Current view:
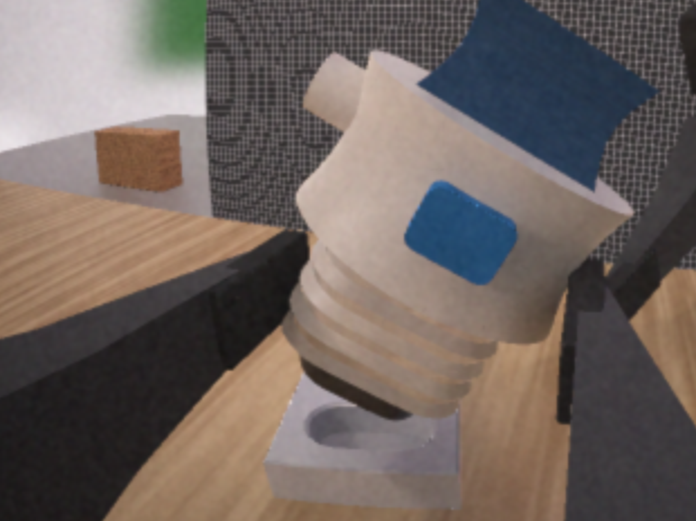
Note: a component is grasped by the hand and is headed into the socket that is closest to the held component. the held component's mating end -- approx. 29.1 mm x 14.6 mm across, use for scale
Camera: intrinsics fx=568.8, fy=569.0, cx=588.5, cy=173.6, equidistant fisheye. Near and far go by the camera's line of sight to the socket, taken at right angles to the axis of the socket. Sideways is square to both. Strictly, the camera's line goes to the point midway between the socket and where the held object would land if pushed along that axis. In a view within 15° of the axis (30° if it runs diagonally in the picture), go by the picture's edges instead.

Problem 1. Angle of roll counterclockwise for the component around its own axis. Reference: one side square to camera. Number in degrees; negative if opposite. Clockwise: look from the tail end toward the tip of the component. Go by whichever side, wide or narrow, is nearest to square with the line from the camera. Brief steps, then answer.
Across its tip, its midline runs from [302, 355] to [411, 410]
Square to the camera, that would run from [304, 351] to [410, 414]
So it's rolled about 7° counterclockwise
Final answer: 7
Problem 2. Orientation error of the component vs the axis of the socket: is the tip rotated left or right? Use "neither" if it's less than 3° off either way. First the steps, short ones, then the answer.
Tip at [356, 384]
50 mm back along its center line: [463, 199]
If it were straight, that would be at [340, 161]
The difference has a component of 119.9 px right
At about 5.14 px/mm, that's 119.9 / 5.14 = 23.3 mm
Its tail end leans asin(23.3 / 50) = 28° that way, so its tip points left
Final answer: Left
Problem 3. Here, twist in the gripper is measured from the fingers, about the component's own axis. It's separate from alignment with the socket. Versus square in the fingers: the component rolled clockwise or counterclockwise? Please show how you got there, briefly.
Across its tip, its midline runs from [302, 355] to [411, 410]
Square in the fingers, that would run from [306, 349] to [408, 417]
So it's rolled about 12° counterclockwise
Final answer: Counterclockwise
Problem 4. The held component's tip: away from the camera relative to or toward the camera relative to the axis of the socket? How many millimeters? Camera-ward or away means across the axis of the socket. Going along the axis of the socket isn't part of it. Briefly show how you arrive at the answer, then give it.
Tip at [356, 384], socket at [369, 424]
Gap along the axis ≈ 17.1 mm
Pushed straight in, it lands at [365, 442]
Its miss has a component of 17.4 px toward the camera
Scale that way ≈ 2.52 px/mm
Offset = 17.4 / 2.52 = 6.9 mm
Final answer: Toward, 6.9 mm
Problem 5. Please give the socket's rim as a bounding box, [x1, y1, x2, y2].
[307, 403, 432, 448]
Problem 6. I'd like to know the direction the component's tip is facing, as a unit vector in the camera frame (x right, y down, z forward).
[-0.55, 0.83, 0.12]
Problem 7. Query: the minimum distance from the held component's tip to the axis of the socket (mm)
7.1 mm
